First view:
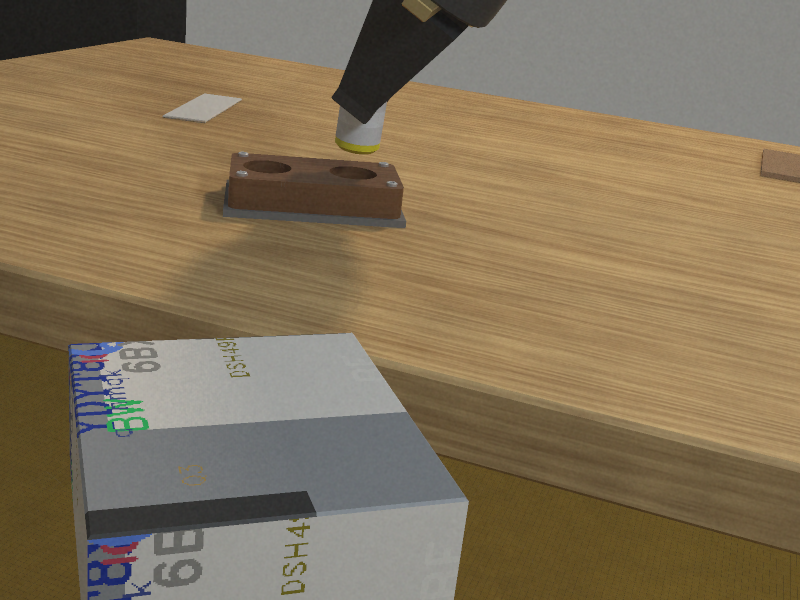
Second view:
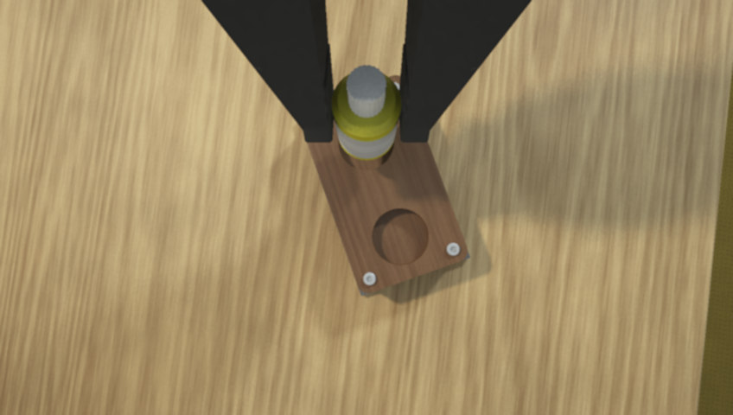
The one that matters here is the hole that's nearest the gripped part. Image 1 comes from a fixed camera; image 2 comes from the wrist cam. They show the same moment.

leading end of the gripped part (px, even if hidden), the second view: (366, 134)
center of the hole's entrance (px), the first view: (353, 172)
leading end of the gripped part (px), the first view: (356, 148)
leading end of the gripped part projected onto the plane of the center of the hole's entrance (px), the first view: (354, 173)
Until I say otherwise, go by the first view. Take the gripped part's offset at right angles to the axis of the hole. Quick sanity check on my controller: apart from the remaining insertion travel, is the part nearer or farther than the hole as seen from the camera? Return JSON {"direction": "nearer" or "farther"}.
{"direction": "nearer"}
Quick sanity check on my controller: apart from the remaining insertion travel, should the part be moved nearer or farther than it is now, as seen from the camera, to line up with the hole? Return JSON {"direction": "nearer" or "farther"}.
{"direction": "farther"}
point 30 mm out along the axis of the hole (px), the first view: (358, 110)
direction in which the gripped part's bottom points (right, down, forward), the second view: [0.00, 0.12, 0.99]
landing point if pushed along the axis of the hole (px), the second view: (368, 140)
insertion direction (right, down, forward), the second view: [0.06, 0.04, 1.00]
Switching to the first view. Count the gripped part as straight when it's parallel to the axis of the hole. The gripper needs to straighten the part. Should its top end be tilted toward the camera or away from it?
away
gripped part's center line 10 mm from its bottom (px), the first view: (359, 127)
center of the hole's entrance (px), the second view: (366, 142)
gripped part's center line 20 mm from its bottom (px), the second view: (366, 116)
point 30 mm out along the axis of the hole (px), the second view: (360, 124)
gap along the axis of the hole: 12.3 mm
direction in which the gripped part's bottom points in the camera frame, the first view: [-0.17, 0.89, 0.43]
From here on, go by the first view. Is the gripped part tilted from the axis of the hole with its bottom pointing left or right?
left
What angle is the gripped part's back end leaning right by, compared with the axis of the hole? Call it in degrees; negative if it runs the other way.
+4
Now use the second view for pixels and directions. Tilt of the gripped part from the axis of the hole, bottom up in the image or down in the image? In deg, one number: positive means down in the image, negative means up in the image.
+5
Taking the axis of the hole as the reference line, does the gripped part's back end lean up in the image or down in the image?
up
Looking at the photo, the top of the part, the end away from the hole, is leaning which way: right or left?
right
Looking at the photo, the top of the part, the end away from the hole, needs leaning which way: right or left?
left
